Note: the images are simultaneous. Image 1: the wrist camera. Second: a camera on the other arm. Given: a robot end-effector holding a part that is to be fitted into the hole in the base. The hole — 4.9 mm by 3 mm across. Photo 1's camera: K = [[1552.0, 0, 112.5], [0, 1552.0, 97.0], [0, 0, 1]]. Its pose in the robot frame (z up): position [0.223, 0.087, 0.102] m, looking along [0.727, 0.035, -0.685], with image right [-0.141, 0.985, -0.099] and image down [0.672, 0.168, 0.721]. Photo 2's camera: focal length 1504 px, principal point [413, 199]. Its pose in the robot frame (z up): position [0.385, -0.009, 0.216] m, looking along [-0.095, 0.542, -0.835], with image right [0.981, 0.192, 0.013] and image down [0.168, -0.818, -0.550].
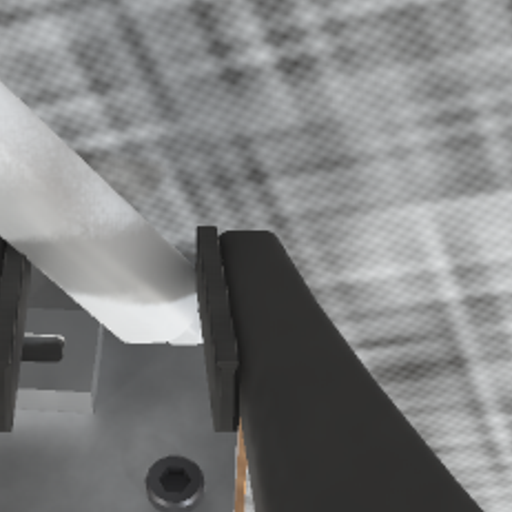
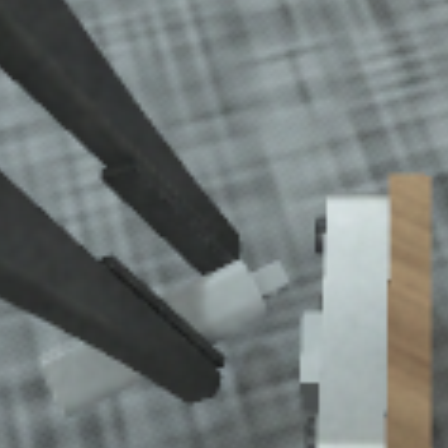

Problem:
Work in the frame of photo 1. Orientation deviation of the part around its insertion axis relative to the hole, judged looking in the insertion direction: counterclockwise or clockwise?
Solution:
clockwise
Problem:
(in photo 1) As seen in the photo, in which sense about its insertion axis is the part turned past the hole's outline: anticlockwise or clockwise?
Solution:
clockwise
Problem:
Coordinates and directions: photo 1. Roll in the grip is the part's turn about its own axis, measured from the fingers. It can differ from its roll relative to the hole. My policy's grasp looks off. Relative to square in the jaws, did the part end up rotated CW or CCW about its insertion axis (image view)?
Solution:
CW
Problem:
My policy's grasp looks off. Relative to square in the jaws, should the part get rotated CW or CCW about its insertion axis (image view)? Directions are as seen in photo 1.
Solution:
CCW
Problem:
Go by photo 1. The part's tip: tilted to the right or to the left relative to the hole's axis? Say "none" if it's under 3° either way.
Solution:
Right
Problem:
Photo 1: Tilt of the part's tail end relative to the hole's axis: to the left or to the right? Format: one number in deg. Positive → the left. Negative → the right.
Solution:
32
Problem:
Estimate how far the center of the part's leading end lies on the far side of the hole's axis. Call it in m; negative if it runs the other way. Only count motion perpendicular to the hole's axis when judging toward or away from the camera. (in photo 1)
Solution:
-0.0024
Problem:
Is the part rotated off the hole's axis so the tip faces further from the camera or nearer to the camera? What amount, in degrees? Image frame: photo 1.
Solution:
Nearer, 3°
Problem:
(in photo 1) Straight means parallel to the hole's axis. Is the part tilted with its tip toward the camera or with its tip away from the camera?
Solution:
It's tilted 3° with its tip toward the camera.
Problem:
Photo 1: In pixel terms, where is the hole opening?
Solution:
[38, 348]
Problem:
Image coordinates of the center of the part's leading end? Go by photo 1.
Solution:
[190, 333]
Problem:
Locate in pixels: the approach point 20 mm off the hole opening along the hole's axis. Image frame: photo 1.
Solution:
[19, 218]
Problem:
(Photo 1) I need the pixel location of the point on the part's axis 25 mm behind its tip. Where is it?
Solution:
[33, 191]
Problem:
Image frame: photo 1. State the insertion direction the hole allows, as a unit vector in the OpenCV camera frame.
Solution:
[0.05, 0.69, 0.72]
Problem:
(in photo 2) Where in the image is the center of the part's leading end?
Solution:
[283, 274]
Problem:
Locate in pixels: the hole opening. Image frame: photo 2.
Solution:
[302, 361]
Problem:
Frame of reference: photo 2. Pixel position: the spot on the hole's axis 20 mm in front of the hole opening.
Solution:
[167, 360]
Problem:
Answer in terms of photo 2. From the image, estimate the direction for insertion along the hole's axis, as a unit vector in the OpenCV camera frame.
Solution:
[1.00, 0.01, 0.01]
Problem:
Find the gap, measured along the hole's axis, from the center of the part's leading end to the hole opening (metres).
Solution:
0.0036 m
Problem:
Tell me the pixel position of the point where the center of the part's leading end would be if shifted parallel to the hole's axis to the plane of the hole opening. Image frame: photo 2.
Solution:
[307, 274]
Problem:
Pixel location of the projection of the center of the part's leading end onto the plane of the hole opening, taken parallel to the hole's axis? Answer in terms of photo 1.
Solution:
[191, 355]
